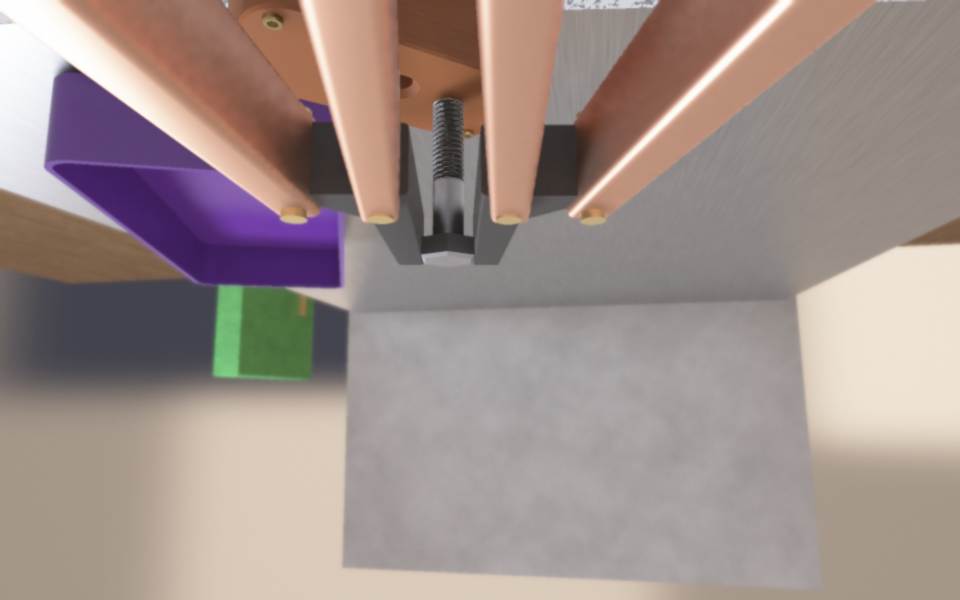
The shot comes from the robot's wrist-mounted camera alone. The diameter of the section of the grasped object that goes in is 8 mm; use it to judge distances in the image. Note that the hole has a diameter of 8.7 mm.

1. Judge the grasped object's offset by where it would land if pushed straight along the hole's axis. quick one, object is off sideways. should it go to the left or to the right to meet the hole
to the left

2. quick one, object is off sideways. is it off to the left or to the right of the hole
to the right

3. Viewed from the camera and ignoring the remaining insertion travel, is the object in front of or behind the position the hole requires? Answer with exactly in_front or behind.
behind

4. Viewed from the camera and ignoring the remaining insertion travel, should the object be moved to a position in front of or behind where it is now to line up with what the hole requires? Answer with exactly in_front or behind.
in_front
